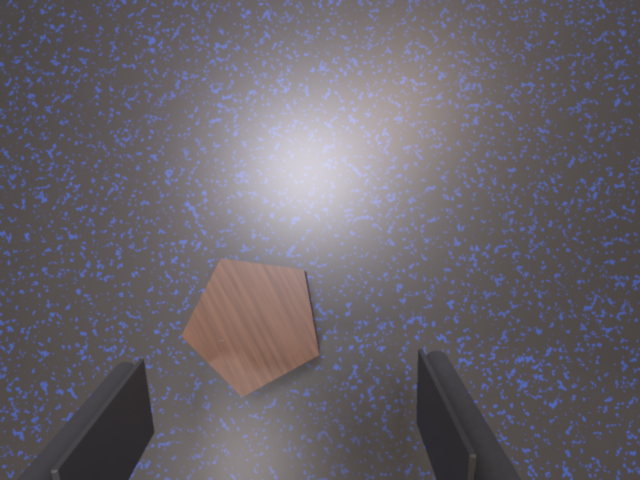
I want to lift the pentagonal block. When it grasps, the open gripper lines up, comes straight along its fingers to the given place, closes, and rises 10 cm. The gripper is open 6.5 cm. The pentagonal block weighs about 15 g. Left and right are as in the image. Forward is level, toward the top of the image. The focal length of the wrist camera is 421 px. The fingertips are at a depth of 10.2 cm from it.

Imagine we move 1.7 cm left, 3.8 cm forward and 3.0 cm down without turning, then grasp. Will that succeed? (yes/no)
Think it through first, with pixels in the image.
Open fingertips: [141, 251] and [341, 244]
Their height above the table: 1.8 cm
Way in: clear.
The fingers overlap it by 0.6 cm from their tips.
Width at the pads: 2.9 cm
Once gripped, the pads press on it about 20° from head-on.
Weight: about 15 g
Center of mass: [258, 320]
The pads can hold that.
Answer: yes

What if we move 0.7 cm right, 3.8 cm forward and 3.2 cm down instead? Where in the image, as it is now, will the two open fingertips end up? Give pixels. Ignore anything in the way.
[216, 250] and [413, 243]

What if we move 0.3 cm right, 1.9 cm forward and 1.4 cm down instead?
[182, 311] and [412, 303]
